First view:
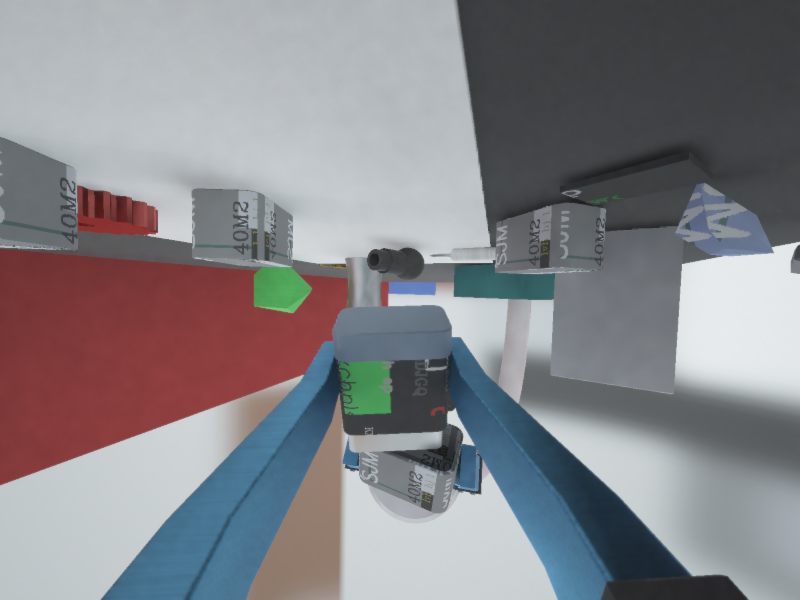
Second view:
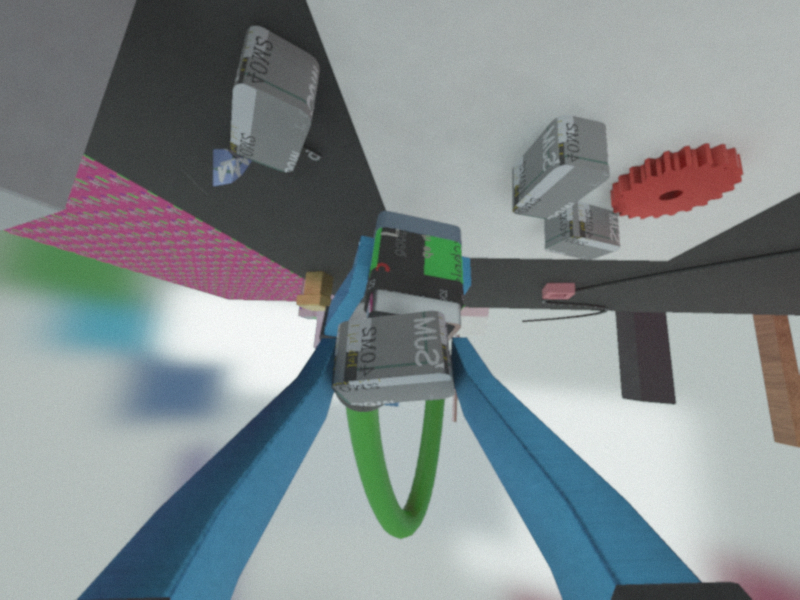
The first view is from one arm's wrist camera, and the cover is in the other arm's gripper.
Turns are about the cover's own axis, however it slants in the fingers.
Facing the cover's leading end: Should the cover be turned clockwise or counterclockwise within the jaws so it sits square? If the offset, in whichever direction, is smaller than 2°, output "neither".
Counterclockwise
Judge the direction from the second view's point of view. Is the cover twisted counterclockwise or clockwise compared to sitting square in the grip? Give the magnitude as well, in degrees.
12° counterclockwise
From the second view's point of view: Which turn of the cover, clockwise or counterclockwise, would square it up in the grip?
Clockwise
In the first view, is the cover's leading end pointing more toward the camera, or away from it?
Toward
